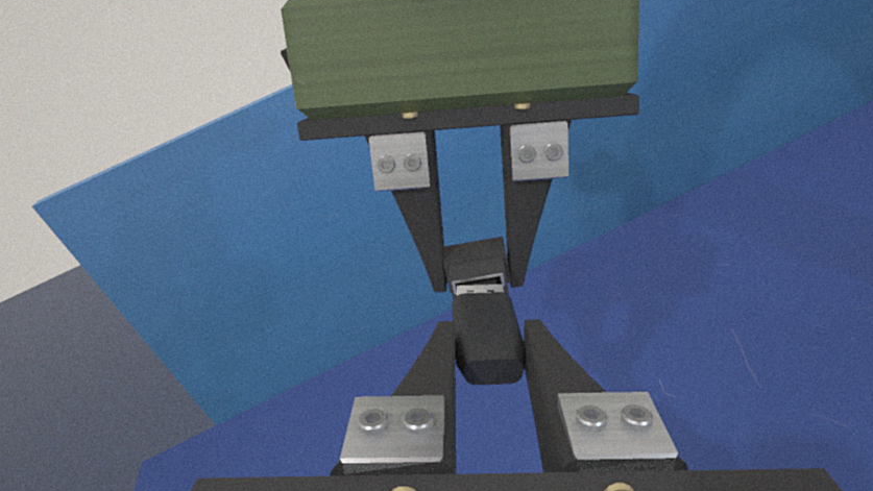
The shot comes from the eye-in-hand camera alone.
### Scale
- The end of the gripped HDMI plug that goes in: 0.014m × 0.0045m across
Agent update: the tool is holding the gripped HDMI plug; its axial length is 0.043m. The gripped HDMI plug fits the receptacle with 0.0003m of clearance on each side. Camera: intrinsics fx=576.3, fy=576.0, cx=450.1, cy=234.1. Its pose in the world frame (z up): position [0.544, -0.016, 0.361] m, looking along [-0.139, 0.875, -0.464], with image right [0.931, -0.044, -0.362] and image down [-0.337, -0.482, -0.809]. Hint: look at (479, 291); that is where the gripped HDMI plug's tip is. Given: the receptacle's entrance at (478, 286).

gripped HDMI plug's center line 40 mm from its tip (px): (492, 365)
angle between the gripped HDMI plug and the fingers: 2.3°
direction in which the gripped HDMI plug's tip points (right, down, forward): [-0.03, -0.37, 0.93]
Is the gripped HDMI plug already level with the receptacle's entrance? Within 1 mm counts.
no
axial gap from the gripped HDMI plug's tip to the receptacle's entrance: 3.3 mm
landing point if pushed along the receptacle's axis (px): (478, 286)
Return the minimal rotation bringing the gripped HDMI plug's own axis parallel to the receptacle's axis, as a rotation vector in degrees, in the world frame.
[0, 0, -2]
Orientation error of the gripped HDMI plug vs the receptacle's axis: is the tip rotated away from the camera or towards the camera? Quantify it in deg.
away, 0.2°
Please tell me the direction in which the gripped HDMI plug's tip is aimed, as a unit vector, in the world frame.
[-0.04, 0.99, -0.12]
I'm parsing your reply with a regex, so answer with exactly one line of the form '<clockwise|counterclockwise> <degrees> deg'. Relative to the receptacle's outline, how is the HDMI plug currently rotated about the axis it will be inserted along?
clockwise 9.4 deg
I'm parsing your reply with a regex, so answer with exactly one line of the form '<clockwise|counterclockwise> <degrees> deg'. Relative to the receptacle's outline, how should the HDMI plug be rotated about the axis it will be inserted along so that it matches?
counterclockwise 9.4 deg
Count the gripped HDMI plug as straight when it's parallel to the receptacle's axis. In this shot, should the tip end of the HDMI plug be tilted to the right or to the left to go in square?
It should be tilted to the right.
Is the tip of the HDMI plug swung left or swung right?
It's swung left.
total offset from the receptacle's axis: 0.0 mm
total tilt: 2.2°
